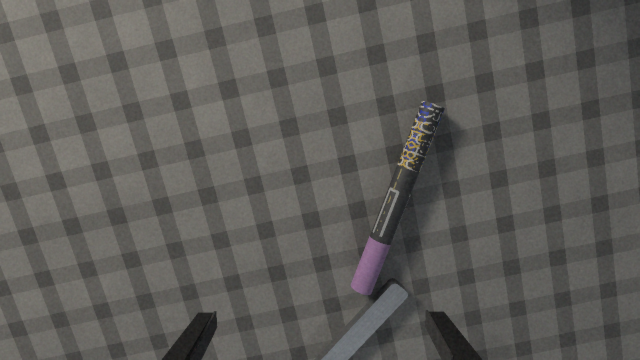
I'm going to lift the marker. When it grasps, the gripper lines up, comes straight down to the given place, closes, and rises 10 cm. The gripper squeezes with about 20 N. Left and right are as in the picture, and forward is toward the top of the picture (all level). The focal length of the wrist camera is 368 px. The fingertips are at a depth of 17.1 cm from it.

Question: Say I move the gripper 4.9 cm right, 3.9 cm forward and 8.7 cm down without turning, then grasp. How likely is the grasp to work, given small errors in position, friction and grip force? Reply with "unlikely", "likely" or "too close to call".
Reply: unlikely

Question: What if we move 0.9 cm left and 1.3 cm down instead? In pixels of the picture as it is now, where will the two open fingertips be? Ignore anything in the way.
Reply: (205, 305) and (399, 304)

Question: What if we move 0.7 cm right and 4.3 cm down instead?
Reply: (249, 278) and (416, 277)
